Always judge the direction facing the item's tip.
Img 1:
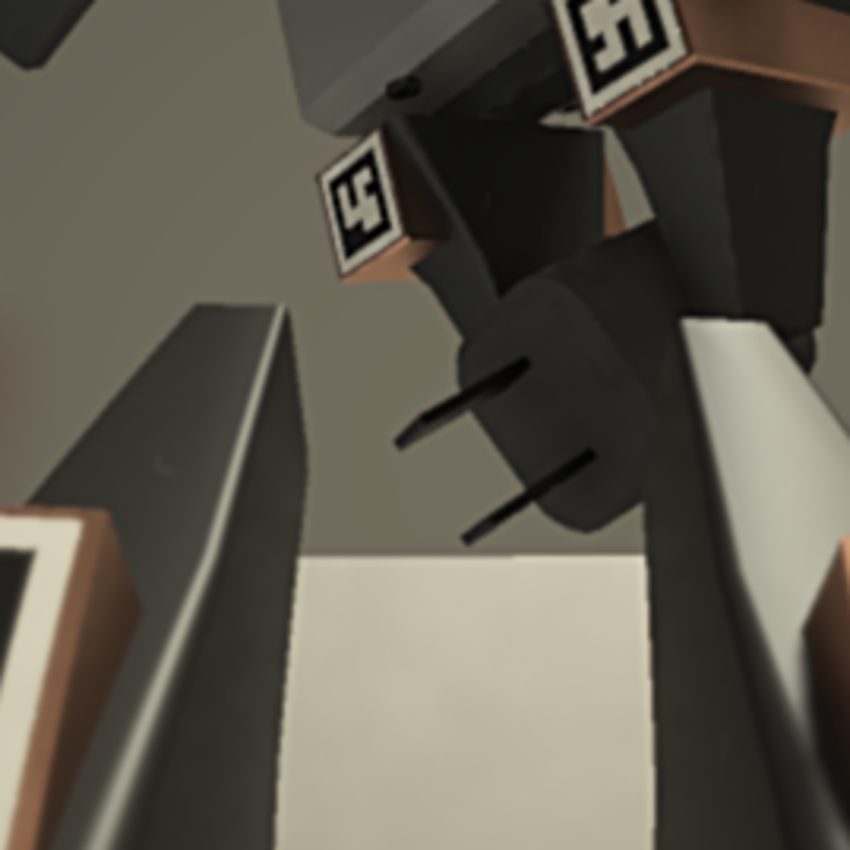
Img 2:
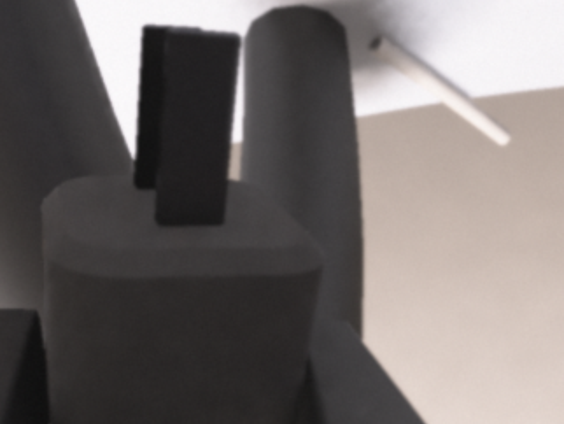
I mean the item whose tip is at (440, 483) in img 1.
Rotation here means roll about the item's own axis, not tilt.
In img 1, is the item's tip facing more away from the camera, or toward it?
Toward
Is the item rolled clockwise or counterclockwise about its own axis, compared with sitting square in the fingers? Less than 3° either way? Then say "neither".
Counterclockwise
